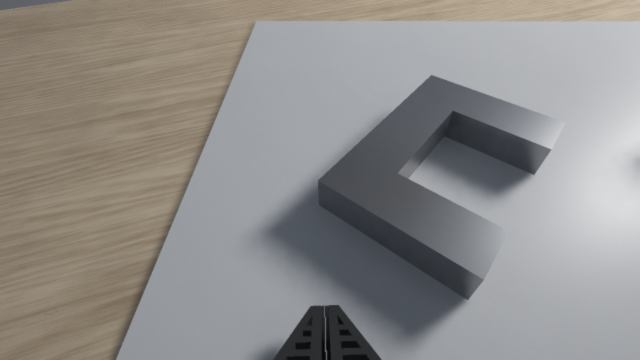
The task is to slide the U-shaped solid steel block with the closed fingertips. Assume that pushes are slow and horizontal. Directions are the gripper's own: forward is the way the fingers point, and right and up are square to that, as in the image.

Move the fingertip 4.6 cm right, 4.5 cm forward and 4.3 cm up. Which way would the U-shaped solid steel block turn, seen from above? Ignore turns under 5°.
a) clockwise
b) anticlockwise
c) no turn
c

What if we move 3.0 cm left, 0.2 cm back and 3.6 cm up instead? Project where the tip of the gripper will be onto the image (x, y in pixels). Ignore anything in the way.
(246, 235)
